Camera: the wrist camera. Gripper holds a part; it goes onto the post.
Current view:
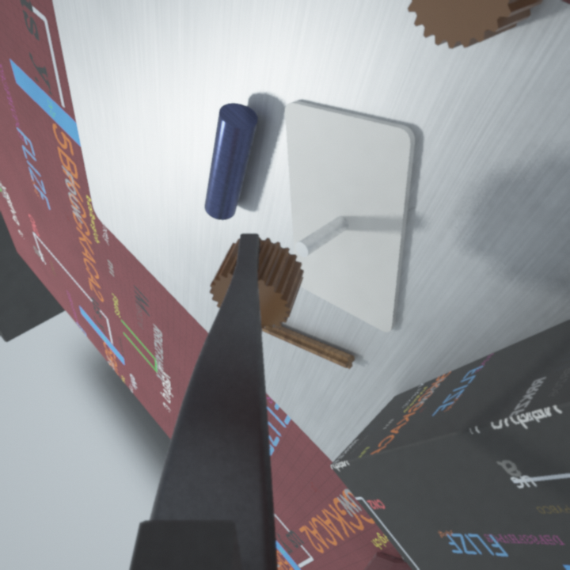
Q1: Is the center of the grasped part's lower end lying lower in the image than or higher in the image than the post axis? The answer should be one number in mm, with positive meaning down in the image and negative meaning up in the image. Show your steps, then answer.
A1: Leading end at [265, 265], post at [301, 249]
Gap along the axis ≈ 19.0 mm
Pushed straight on, it lands at [300, 242]
Its miss has a component of 6.4 px up in the image
Scale that way ≈ 2.57 px/mm
Offset = 6.4 / 2.57 = 2.5 mm
Answer: -2.5
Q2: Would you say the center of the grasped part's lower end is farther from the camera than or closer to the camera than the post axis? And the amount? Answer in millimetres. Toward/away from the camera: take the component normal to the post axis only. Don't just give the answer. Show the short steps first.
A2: Leading end at [265, 265], post at [301, 249]
Gap along the axis ≈ 19.0 mm
Pushed straight on, it lands at [300, 242]
Its miss has a component of 2.9 px closer to the camera
Scale that way ≈ 1.53 px/mm
Offset = 2.9 / 1.53 = 1.9 mm
Answer: 1.9 mm closer
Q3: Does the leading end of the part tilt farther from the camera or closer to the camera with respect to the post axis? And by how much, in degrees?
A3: 12° farther
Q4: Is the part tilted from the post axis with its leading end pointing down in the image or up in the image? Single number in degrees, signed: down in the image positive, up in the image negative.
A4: -26
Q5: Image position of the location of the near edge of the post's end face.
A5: [306, 246]
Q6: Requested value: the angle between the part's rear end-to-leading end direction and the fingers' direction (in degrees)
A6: 19
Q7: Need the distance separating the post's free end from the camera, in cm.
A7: 18.4 cm
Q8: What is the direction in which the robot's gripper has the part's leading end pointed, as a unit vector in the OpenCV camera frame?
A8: [0.29, -0.74, 0.61]
